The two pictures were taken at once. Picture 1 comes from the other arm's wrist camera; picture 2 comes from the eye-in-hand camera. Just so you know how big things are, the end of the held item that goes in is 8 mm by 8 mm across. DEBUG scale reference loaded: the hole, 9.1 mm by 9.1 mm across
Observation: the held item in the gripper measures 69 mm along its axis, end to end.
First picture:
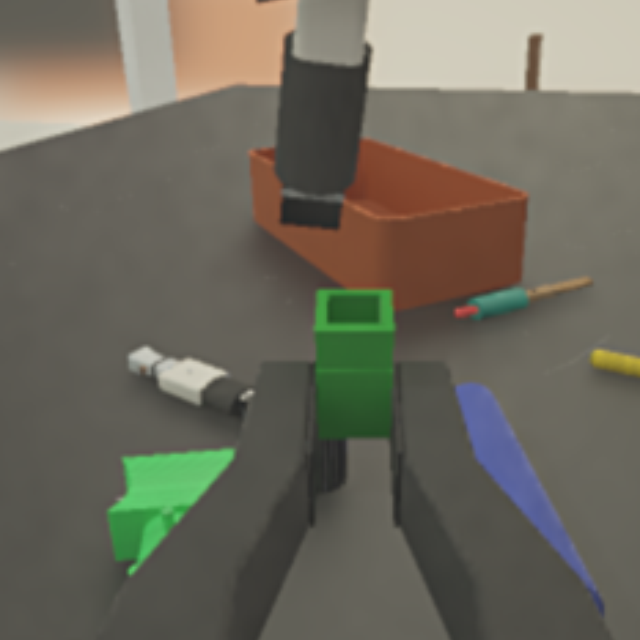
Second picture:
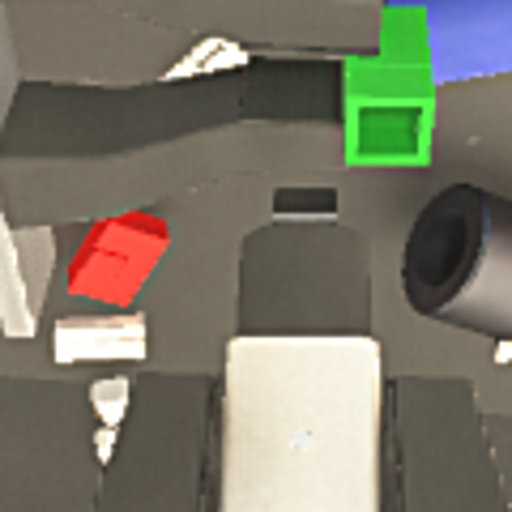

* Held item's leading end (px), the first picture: (310,215)
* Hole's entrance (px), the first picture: (354,309)
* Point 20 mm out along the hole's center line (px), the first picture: (354,199)
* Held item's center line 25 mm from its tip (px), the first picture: (330,27)
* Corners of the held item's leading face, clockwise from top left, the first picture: (282,199), (339,205), (339,231), (278,225)
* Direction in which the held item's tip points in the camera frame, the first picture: [-0.13, 0.84, 0.52]
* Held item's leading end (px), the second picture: (305,207)
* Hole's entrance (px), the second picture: (388,131)
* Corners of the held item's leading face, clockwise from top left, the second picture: (274,187), (336,187), (335,226), (276,226)
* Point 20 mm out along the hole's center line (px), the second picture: (394,224)
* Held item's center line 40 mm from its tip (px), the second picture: (301,483)
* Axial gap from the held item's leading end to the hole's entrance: 23.3 mm
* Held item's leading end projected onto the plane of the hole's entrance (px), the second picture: (307,97)
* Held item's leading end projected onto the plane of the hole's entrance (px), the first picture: (315,352)
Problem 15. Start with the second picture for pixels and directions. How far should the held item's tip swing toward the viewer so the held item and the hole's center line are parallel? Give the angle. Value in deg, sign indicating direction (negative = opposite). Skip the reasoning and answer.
-7
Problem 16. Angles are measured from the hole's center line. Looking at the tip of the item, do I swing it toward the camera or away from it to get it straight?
Away
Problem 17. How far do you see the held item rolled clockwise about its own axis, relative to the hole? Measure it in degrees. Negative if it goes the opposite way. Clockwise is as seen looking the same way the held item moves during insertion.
-1
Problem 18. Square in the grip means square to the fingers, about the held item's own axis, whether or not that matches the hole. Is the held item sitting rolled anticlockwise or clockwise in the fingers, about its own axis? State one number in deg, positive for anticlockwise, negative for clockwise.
+1
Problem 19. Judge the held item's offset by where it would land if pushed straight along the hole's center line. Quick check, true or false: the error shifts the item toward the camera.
True
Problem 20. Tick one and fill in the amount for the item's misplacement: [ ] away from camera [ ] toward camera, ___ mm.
Toward camera, 6.7 mm
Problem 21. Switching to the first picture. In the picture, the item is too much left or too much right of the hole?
Too much left
